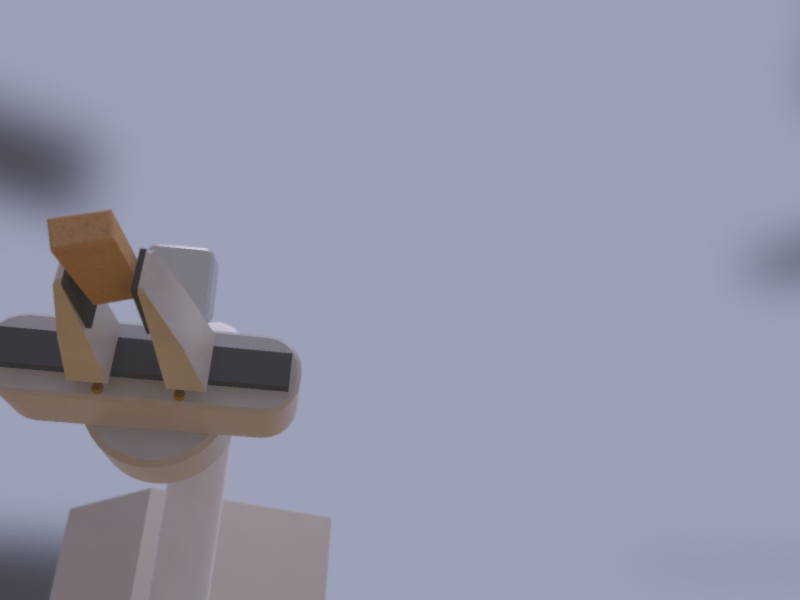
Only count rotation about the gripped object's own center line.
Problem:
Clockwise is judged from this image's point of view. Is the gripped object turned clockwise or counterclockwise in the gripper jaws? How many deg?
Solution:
16.9° counterclockwise
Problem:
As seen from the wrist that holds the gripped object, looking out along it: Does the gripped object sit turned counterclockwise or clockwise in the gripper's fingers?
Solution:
Clockwise
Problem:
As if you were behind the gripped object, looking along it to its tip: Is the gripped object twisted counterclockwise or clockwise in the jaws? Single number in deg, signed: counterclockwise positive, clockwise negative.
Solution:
-16.9
